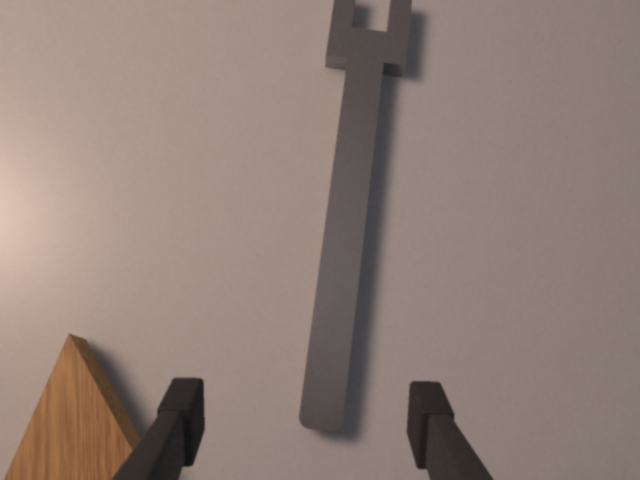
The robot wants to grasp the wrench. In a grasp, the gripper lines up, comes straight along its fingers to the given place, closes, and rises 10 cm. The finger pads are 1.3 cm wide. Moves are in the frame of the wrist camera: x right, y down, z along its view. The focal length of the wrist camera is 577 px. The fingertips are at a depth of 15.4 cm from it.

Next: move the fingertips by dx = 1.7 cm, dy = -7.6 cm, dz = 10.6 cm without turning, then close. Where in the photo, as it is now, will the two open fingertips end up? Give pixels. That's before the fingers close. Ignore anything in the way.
(289, 167) and (409, 170)

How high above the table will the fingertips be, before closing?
1.0 cm

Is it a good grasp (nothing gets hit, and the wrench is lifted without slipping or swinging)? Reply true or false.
true
